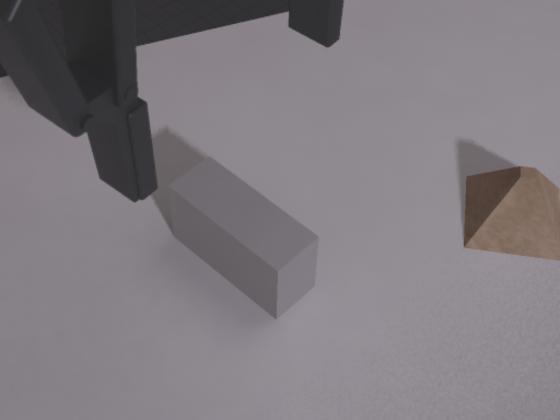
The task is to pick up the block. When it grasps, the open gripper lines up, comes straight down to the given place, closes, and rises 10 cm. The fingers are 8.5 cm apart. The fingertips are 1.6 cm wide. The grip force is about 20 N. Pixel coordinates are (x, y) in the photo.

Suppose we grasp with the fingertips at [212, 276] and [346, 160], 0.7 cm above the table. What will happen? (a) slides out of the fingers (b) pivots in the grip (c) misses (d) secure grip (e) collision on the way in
d
